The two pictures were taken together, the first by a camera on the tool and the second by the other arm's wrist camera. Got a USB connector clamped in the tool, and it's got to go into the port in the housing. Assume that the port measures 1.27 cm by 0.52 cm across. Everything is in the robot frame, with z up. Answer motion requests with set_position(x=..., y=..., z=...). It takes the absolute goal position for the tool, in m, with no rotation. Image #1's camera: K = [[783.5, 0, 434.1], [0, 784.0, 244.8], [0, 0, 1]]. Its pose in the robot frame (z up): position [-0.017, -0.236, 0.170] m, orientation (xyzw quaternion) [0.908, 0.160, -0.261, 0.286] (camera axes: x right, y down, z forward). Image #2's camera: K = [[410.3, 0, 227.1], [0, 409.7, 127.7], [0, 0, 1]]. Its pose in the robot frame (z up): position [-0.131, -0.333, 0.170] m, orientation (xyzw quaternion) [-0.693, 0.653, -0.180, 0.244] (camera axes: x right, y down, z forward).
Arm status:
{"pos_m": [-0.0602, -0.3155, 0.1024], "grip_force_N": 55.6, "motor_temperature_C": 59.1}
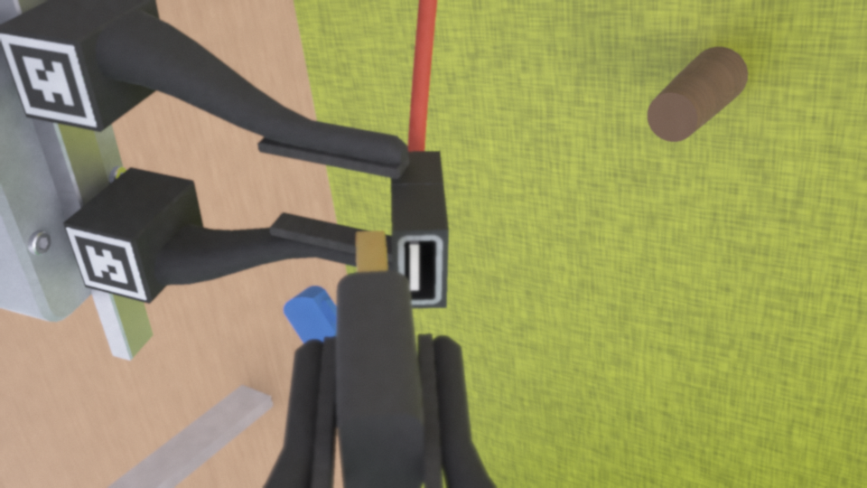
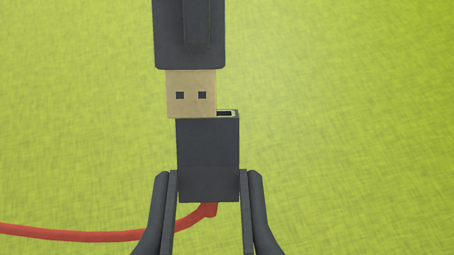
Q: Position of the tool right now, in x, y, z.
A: [-0.0602, -0.3155, 0.1024]
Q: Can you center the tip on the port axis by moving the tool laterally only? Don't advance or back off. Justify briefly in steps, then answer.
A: Now at [-0.0602, -0.3155, 0.1024]
Move by [0.0064, -0.0026, -0.0050]
x: -0.0602 + 0.0064 = -0.0538
y: -0.3155 - 0.0026 = -0.3181
z: 0.1024 - 0.0050 = 0.0974
Final answer: set_position(x=-0.0538, y=-0.3181, z=0.0974)
